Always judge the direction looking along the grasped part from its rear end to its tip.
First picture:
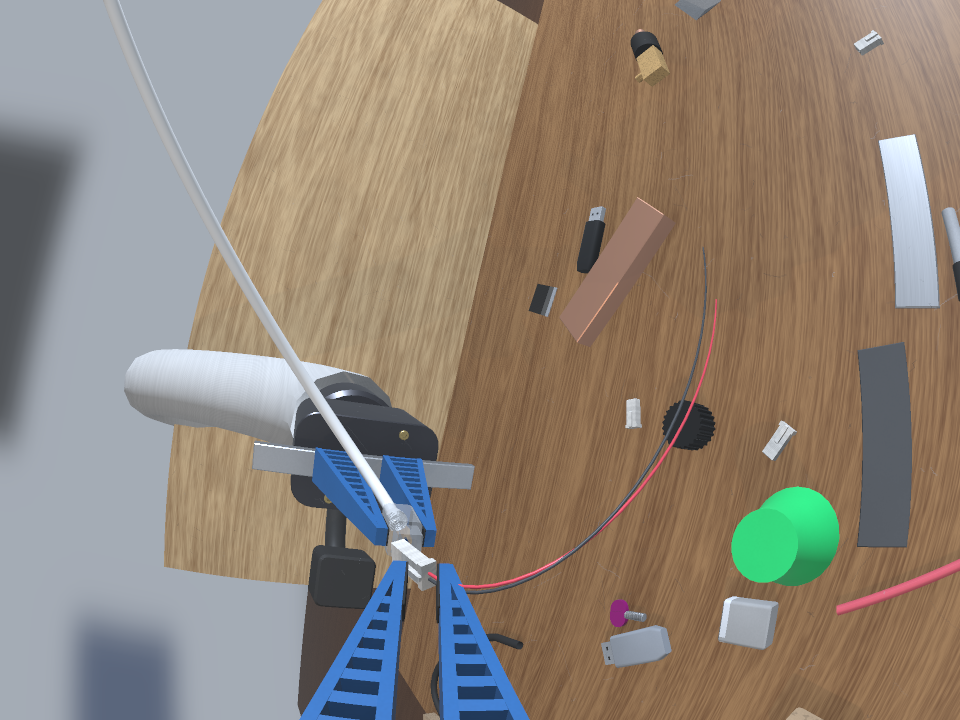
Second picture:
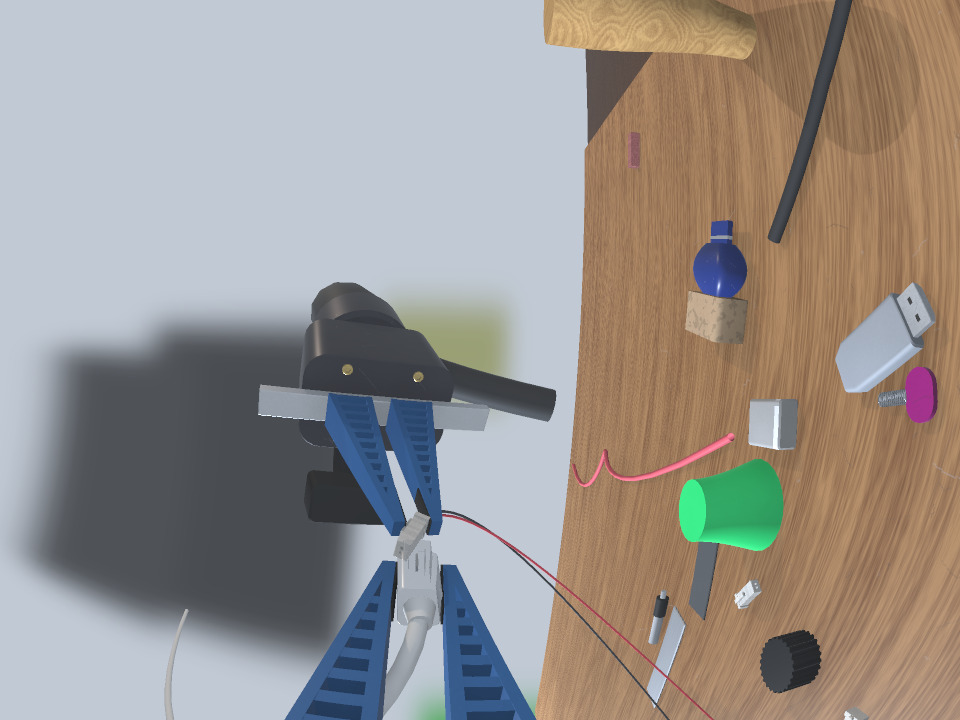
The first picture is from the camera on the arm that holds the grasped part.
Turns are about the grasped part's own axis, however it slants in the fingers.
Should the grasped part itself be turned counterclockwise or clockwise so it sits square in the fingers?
Clockwise
